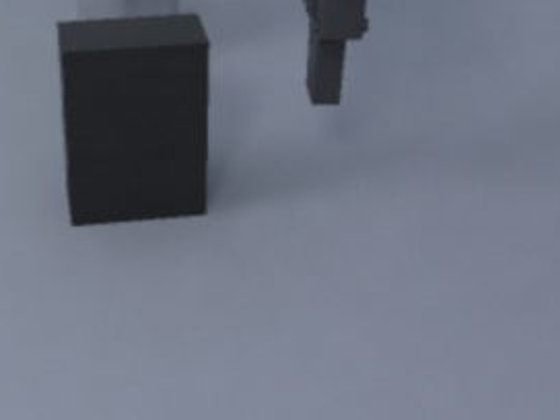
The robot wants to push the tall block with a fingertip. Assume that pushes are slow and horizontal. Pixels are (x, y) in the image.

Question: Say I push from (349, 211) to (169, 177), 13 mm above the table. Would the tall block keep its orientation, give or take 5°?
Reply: Yes.
